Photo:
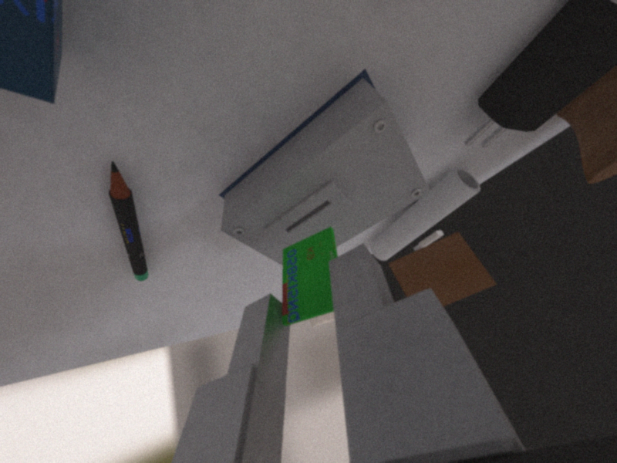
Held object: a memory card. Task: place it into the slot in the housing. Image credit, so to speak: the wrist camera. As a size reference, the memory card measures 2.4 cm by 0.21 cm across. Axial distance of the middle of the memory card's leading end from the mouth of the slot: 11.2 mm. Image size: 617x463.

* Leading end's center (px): (306, 239)
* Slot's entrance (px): (306, 217)
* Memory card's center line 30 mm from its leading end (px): (312, 310)
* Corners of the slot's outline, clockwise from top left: (284, 230), (327, 200), (331, 204), (287, 233)
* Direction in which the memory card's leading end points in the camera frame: [-0.06, -0.78, 0.62]
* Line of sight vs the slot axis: 44°
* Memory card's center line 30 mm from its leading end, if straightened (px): (321, 307)
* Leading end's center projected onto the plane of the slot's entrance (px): (302, 220)
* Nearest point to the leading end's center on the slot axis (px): (311, 236)

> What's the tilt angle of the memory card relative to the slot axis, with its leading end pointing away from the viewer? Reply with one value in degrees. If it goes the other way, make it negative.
-4

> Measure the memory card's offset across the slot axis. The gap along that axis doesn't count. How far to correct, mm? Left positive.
-2 mm

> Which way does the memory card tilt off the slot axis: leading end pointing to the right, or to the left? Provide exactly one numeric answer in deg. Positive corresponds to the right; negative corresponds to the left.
+6

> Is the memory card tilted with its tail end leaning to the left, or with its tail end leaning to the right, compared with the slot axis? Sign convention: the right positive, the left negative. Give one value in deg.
-6

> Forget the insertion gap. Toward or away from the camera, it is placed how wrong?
Too far away from the camera
